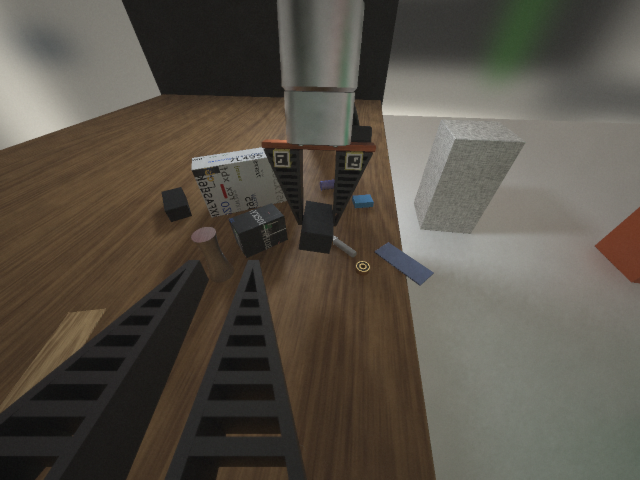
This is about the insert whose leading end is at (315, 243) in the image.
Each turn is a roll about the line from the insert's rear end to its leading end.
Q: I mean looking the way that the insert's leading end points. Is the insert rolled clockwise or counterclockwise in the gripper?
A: Counterclockwise

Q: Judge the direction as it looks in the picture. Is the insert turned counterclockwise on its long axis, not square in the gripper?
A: No

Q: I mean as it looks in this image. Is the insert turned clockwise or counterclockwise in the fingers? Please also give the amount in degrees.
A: 8 degrees clockwise

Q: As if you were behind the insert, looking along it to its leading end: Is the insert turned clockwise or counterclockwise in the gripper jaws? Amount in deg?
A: 8 degrees counterclockwise
